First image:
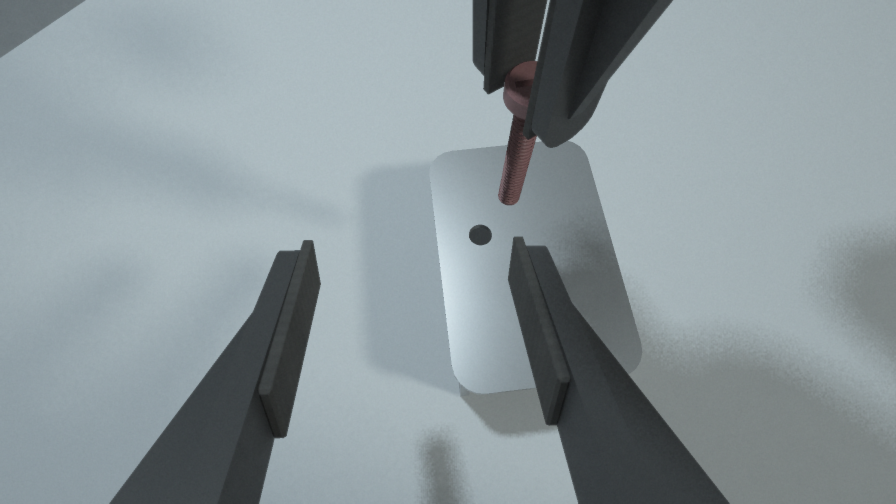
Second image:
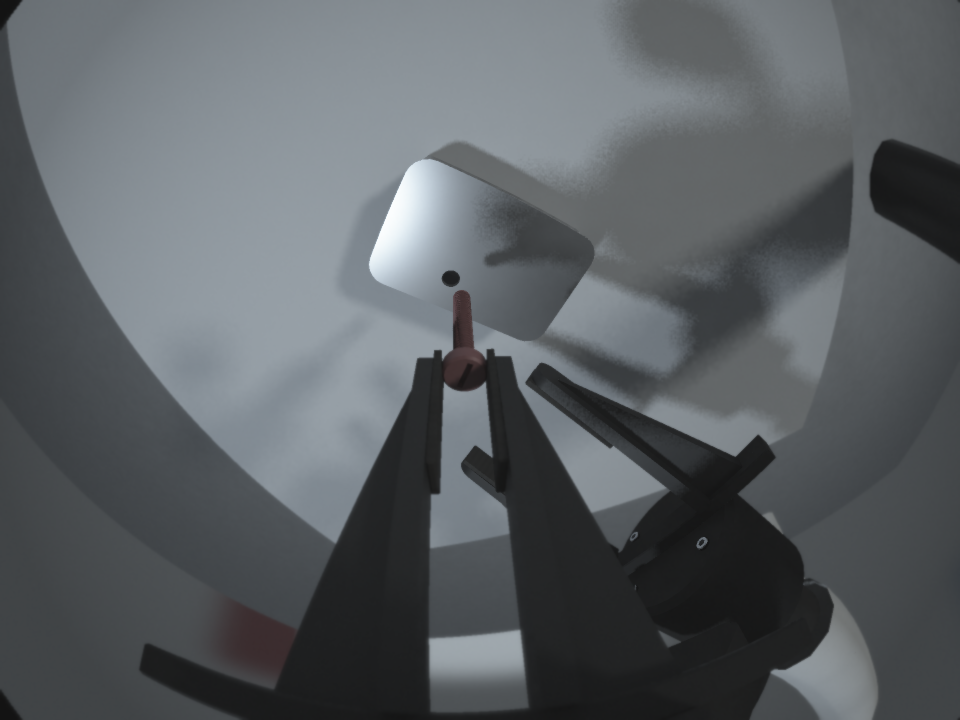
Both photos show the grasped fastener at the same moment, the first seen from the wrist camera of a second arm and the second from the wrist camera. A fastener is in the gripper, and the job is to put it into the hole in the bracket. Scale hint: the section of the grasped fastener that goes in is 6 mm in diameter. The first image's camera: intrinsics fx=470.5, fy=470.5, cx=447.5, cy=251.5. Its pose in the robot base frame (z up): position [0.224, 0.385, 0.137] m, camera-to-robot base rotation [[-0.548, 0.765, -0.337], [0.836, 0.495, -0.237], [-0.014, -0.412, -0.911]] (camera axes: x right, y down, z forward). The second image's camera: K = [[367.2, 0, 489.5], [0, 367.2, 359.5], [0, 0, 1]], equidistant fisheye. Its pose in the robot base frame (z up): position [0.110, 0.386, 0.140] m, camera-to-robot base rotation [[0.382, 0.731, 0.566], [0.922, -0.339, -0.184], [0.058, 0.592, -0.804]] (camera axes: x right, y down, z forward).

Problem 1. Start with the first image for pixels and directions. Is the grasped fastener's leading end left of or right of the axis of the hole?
Right

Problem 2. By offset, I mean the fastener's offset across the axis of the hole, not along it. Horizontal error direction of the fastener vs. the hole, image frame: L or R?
R

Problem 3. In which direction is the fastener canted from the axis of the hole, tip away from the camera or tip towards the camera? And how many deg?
1° away
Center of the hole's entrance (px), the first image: [480, 234]
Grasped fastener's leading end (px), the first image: [508, 196]
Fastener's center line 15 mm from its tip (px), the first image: [516, 165]
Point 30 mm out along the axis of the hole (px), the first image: [485, 184]
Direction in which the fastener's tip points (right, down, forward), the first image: [0.00, 0.39, 0.92]
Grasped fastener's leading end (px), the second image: [461, 297]
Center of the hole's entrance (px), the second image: [450, 278]
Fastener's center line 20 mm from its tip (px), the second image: [462, 327]
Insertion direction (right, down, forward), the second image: [-0.06, -0.59, 0.80]
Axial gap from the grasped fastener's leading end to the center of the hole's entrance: 26.3 mm
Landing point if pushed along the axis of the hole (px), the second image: [462, 268]
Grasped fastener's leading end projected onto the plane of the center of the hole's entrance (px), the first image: [500, 239]
